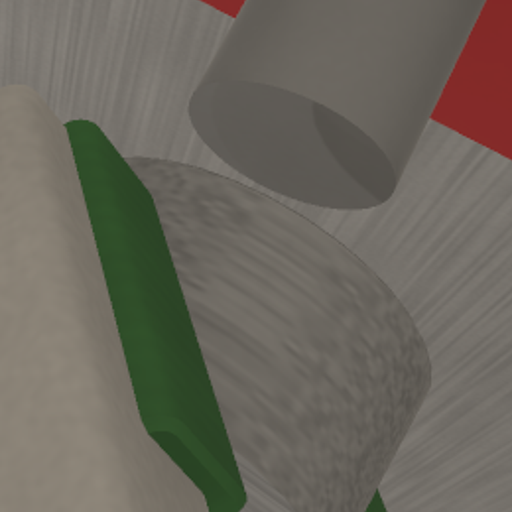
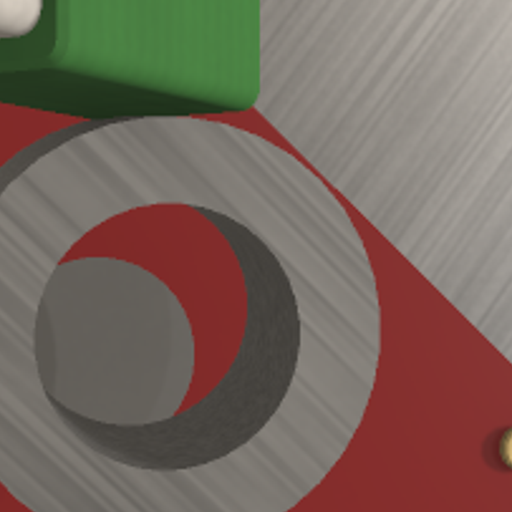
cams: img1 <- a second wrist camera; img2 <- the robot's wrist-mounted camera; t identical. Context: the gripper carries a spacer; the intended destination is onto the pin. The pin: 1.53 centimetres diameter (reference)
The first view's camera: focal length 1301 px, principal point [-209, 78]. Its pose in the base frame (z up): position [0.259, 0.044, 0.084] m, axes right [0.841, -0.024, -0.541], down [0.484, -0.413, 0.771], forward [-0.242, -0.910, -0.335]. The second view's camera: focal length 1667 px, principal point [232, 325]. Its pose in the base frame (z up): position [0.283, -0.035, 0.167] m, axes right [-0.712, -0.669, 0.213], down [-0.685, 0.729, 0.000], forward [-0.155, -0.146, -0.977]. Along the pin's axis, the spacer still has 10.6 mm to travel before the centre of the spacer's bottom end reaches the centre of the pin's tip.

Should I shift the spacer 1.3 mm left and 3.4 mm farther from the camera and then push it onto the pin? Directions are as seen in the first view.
No. That move goes the wrong way. Tilt the spacer's back end 4 degrees right and 6 degrees farther from the camera, pivoting on its leading end. Shift the spacer 1.3 mm left and 3.4 mm closer to the camera. Then push it straight on.
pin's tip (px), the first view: [287, 147]
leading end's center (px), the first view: [234, 290]
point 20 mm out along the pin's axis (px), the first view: [166, 379]
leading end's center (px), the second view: [132, 309]
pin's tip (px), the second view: [98, 354]
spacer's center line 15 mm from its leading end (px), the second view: [167, 336]
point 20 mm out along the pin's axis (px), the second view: [139, 359]
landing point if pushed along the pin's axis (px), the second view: [111, 310]
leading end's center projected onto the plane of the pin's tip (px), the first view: [294, 173]

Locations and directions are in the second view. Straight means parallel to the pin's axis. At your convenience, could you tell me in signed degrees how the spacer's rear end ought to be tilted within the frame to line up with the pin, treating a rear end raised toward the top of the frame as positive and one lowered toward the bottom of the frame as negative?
+7°

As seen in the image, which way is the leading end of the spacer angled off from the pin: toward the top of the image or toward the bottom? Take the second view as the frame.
top

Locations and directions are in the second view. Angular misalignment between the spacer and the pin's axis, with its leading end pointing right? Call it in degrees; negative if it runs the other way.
0
